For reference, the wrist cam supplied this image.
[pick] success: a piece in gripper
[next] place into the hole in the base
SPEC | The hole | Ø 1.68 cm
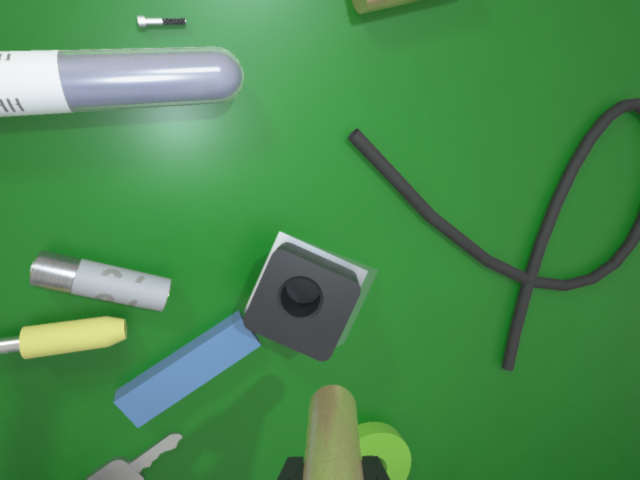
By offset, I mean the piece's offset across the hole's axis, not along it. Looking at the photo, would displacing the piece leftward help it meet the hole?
Yes
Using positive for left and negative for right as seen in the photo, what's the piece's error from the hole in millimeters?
-17 mm
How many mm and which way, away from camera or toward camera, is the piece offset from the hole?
30 mm away from the camera.
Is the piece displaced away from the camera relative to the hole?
Yes
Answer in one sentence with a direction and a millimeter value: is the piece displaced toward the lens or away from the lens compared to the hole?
It is displaced 30 mm away from the lens.
